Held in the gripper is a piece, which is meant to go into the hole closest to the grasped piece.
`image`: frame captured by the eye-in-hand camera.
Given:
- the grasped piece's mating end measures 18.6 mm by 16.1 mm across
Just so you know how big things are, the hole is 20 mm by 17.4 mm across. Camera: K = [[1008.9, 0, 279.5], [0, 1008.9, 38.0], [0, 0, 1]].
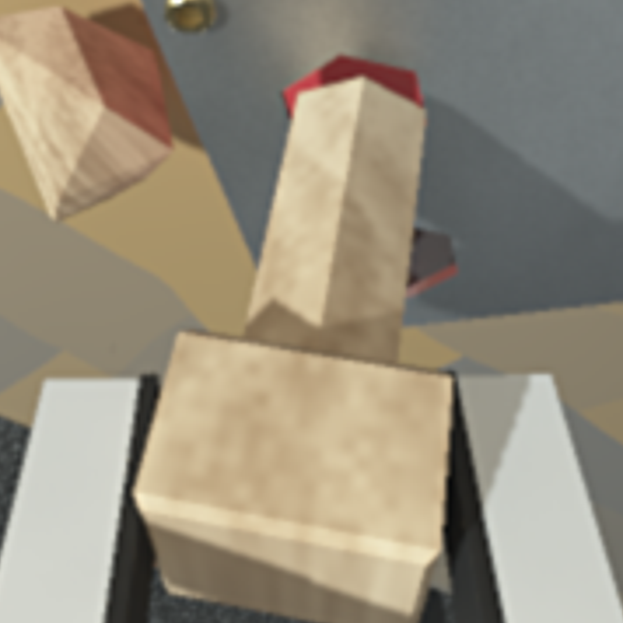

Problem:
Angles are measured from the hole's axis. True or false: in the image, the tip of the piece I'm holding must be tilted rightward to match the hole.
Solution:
False
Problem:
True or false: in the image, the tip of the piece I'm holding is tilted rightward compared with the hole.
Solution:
True
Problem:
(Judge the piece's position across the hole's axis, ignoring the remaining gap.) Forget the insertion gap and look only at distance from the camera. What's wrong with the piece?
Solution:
Too far from the camera.
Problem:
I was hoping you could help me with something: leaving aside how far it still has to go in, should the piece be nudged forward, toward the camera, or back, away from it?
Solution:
forward
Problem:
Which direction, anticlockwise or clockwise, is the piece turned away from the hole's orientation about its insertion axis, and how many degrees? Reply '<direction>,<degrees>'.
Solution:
clockwise,13
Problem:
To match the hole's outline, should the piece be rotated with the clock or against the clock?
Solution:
against
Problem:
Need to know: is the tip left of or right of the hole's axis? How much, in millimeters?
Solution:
1 mm right
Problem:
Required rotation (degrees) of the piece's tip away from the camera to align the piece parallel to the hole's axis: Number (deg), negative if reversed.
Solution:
3
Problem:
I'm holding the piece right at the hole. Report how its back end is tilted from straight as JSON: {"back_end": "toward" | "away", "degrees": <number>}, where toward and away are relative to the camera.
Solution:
{"back_end": "away", "degrees": 3}
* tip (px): (360, 125)
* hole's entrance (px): (355, 109)
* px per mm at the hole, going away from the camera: 5.4
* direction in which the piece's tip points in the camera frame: [0.18, -0.71, 0.68]
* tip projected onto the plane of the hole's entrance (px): (359, 114)
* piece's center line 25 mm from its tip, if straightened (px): (369, 291)
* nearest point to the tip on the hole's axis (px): (355, 119)
